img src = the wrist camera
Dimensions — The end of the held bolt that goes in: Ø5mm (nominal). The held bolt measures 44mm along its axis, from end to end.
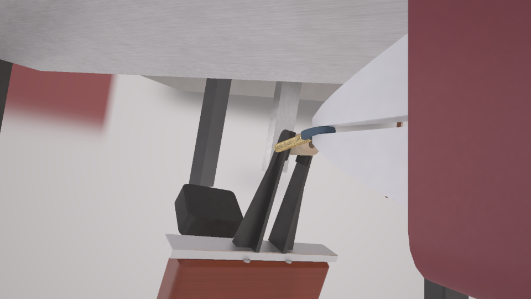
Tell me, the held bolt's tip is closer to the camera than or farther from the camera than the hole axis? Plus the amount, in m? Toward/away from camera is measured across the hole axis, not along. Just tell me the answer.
Closer, 0.0272 m
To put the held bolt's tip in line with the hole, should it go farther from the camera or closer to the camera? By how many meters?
Farther, 0.0272 m
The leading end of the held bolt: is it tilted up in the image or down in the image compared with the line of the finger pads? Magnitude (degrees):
Down, 11°
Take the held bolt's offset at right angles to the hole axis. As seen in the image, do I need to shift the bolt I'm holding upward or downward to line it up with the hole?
upward
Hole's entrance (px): (312, 143)
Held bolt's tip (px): (277, 148)
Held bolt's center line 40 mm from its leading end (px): (323, 131)
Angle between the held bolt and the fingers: 11°
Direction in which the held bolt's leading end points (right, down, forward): [-0.49, 0.18, 0.85]
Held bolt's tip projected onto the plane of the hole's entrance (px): (275, 148)
